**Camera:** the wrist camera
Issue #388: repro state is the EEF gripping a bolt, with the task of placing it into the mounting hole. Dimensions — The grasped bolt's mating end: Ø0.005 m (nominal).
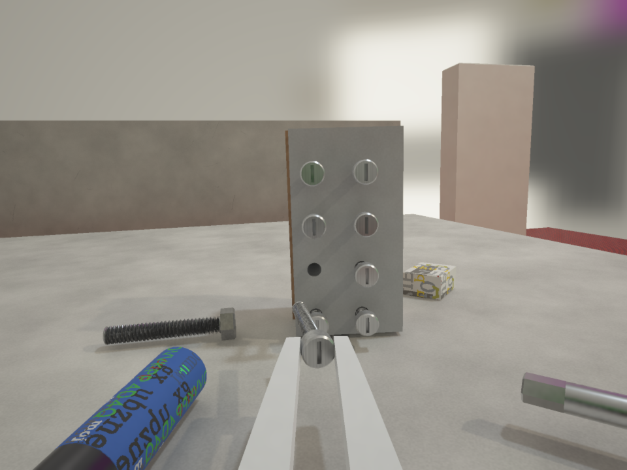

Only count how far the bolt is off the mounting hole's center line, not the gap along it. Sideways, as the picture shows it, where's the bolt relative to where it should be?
Too far left
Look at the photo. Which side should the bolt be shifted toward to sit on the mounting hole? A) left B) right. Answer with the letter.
B
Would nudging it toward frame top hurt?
No
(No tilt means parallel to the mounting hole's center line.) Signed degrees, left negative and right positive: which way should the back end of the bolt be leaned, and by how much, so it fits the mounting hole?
-9°
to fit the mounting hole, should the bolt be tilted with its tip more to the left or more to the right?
right
